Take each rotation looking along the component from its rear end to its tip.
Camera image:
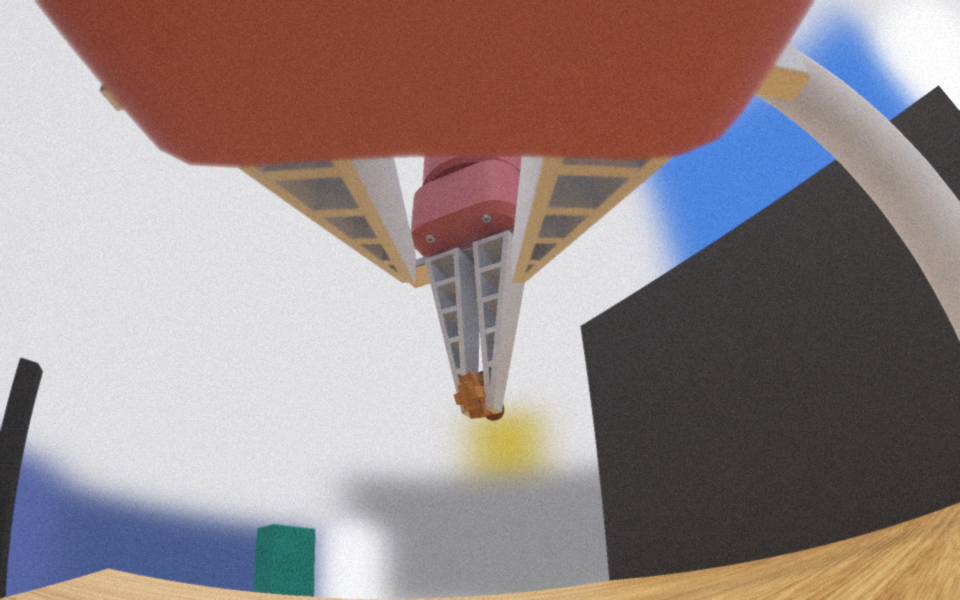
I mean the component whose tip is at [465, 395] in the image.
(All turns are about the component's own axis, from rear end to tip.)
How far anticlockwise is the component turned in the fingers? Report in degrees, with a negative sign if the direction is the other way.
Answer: -8
